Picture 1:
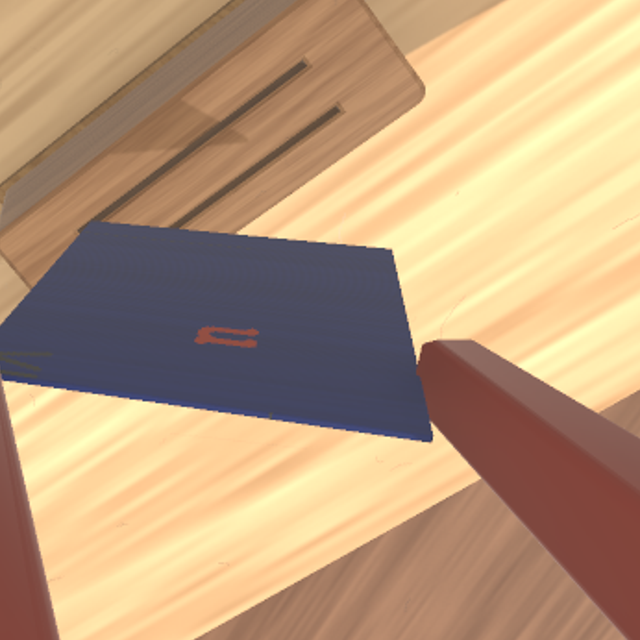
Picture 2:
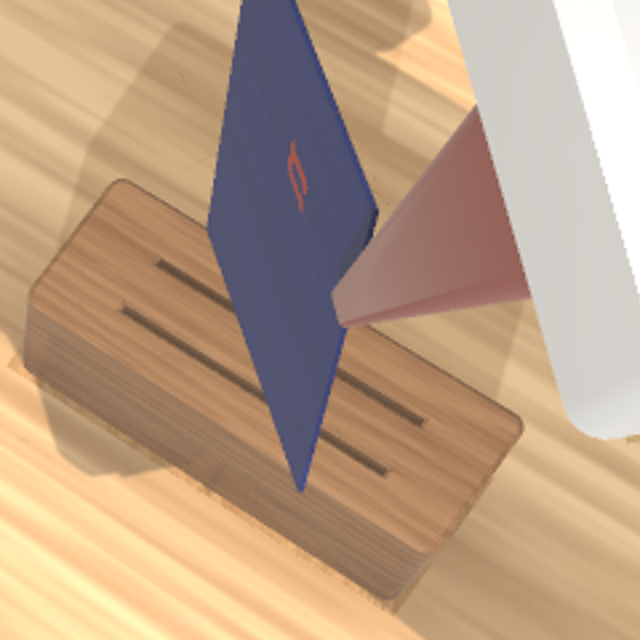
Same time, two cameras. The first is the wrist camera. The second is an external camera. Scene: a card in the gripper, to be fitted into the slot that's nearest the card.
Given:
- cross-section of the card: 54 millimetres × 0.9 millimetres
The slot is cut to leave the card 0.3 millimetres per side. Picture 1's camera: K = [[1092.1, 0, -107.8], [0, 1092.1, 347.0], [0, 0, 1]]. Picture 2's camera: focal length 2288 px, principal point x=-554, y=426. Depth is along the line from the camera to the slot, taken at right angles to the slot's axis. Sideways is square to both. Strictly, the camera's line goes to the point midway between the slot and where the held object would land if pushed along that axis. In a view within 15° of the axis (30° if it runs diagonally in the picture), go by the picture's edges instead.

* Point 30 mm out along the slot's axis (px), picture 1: x=239, y=236
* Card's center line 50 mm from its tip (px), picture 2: x=285, y=197
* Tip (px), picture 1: x=235, y=236

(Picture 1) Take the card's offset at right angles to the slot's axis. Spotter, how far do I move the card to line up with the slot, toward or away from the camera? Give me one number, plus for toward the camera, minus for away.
+2.4 mm

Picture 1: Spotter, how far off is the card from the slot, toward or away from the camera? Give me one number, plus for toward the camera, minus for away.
-2.4 mm

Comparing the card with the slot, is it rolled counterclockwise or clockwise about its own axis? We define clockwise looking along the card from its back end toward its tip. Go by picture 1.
Clockwise

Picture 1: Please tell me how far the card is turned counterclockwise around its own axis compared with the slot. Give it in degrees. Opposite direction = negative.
-41
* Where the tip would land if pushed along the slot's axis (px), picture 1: x=221, y=206
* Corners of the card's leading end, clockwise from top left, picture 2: x=208, y=236, x=213, y=235, x=300, y=484, x=295, y=485
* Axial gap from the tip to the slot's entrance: 21.4 mm
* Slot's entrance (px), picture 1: x=220, y=195
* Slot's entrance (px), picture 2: x=252, y=387

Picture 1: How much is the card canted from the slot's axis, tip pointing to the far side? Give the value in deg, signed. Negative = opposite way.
+8
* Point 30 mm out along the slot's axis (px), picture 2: x=272, y=335
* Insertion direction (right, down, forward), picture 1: [0.16, -0.37, 0.91]

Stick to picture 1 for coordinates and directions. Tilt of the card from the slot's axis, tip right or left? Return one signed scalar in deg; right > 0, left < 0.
+9

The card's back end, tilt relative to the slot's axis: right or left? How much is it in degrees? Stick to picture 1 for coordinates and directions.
Left, 9°
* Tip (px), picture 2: x=253, y=356
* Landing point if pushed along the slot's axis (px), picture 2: x=239, y=392
